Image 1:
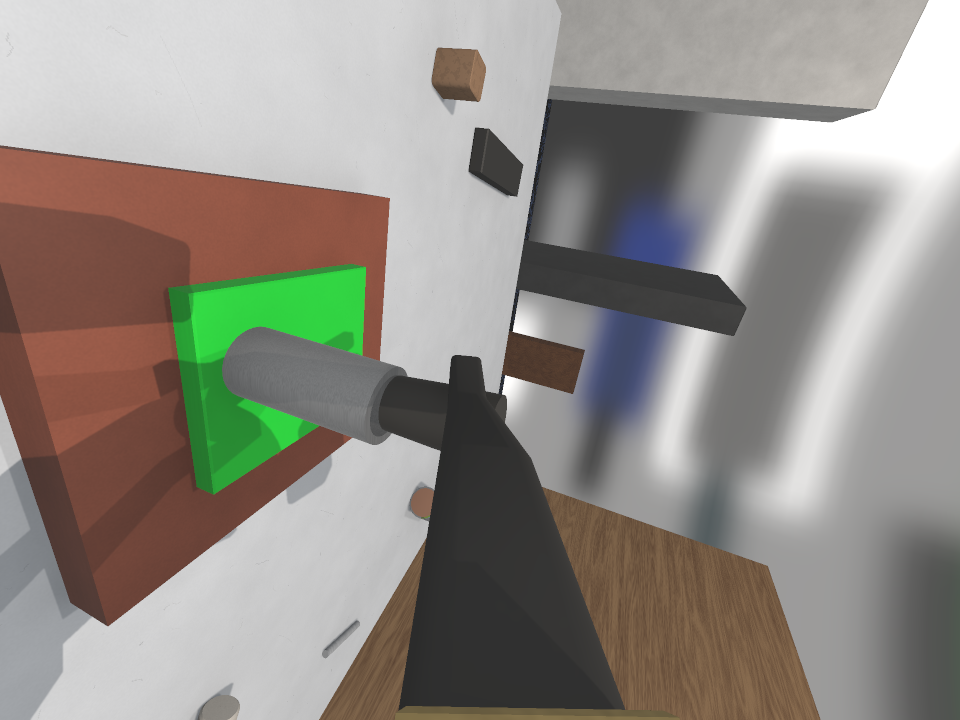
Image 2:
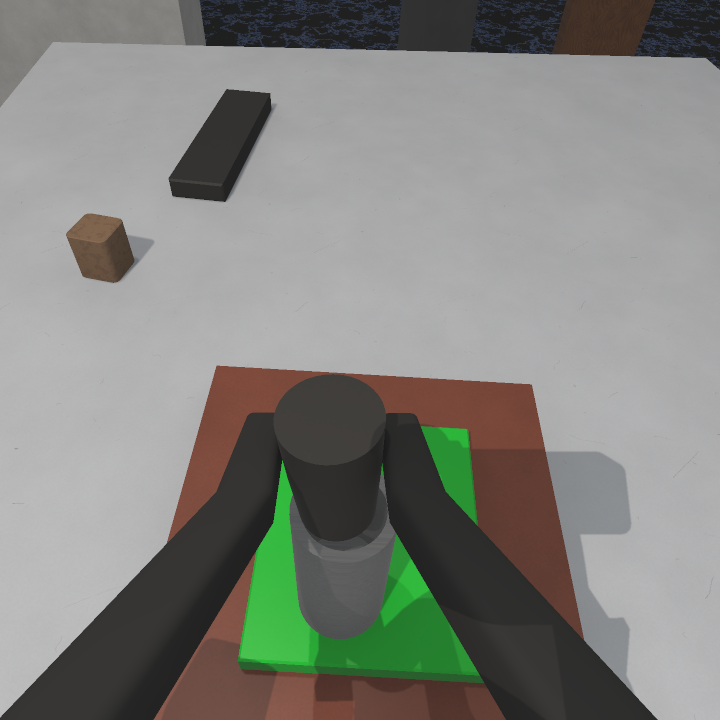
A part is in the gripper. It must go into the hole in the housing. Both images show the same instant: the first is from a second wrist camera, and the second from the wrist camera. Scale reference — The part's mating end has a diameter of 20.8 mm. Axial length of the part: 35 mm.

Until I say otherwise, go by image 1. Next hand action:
Swing the part's rear end 3° toward the bottom of the picture, pivoting on its tip. Move the part 1.5 mm toward the bottom of the picture and 1.0 mm further from the camera. Then slide it straight in.
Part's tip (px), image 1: (394, 403)
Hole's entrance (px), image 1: (388, 405)
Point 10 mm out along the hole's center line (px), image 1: (415, 414)
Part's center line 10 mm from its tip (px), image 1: (421, 410)
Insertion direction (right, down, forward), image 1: [-0.93, -0.26, 0.26]
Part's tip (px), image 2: (337, 504)
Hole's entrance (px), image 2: (344, 509)
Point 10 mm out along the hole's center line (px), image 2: (345, 488)
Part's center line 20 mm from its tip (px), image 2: (333, 459)
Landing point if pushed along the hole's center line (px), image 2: (337, 508)
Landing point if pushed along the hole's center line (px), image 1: (388, 401)
